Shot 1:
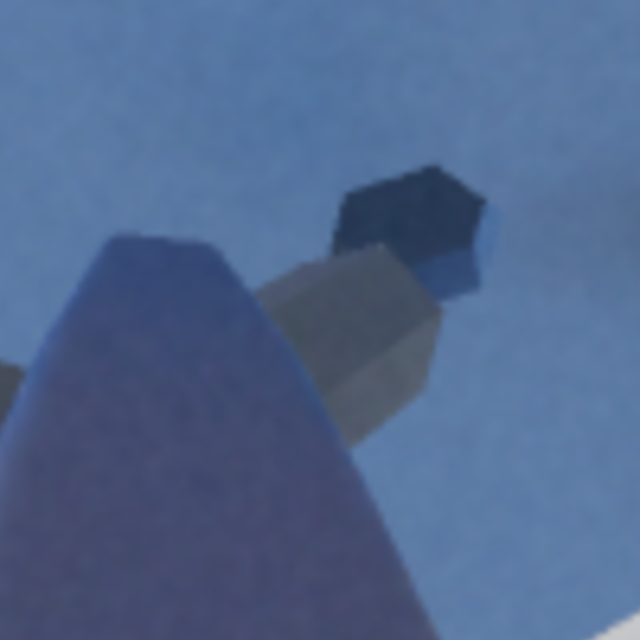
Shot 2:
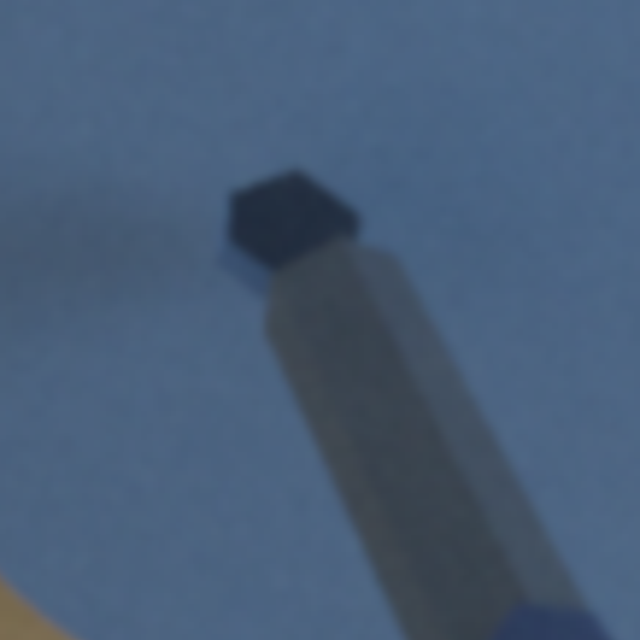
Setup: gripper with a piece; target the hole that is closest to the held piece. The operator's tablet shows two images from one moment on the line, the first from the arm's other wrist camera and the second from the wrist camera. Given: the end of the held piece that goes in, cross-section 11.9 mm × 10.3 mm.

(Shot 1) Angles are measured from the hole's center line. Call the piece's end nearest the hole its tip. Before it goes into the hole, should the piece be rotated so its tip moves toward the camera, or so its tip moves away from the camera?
It should be rotated so its tip moves toward the camera.

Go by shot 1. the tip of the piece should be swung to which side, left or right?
left

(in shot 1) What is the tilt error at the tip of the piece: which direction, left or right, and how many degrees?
Right, 20°

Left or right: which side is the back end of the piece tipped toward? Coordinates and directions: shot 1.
Left

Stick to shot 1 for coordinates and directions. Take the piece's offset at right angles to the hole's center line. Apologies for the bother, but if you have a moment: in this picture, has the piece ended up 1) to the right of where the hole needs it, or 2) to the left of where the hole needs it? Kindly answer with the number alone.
2
